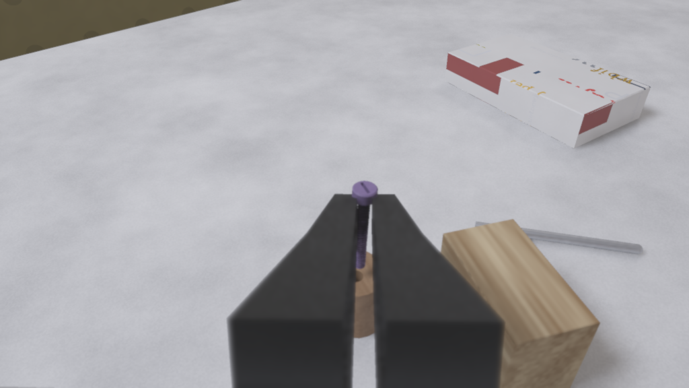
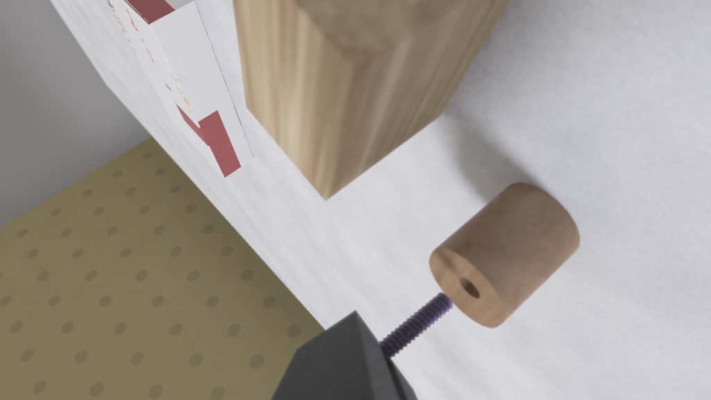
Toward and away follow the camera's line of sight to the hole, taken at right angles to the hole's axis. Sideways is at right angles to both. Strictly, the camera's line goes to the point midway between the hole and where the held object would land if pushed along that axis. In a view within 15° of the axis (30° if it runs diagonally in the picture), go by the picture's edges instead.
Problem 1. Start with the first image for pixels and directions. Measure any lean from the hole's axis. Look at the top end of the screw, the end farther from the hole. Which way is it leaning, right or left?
Right
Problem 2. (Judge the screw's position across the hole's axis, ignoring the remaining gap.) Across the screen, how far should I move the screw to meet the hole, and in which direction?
1.3 mm to the left
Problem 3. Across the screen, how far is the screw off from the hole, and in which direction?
1.3 mm to the right
